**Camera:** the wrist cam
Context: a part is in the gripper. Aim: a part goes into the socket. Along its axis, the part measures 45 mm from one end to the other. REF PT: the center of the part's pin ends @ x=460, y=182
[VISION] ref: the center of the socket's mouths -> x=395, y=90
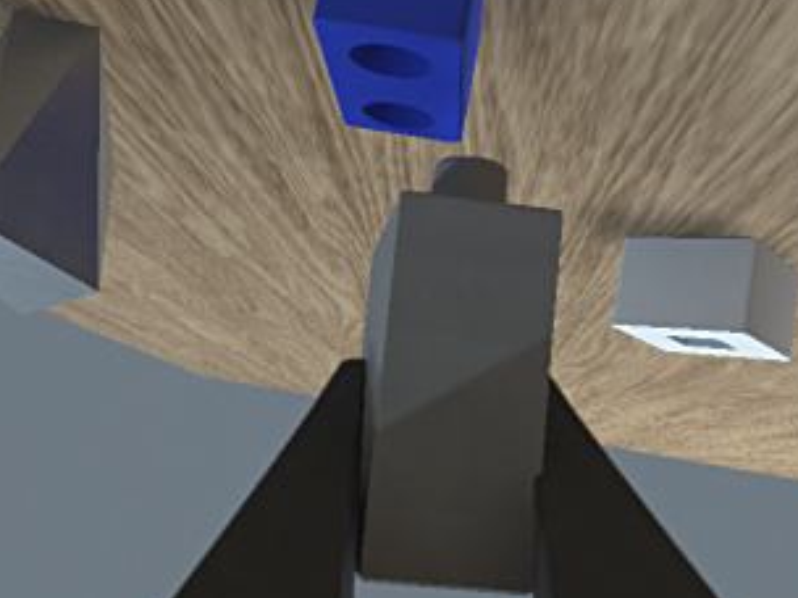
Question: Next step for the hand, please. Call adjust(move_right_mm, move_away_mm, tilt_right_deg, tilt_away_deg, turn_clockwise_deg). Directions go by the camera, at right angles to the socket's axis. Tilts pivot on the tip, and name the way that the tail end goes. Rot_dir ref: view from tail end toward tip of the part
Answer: adjust(-9.2, -10.4, -4, -1, -9)
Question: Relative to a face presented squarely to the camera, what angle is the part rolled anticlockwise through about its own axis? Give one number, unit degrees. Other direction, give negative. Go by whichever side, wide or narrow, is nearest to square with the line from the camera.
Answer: -7.5
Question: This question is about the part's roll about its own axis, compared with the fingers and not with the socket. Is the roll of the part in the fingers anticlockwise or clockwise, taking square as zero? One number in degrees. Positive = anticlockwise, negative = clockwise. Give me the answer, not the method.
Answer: -7.4
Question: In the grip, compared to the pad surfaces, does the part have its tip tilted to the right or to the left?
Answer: Right
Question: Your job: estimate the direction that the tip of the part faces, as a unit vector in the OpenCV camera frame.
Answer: [0.10, -0.99, 0.14]
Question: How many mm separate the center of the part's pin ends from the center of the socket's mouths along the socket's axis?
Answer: 6 mm
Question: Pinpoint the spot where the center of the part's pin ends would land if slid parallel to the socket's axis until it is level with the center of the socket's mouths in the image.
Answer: x=468, y=133
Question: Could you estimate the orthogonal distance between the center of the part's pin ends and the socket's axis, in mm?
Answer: 14
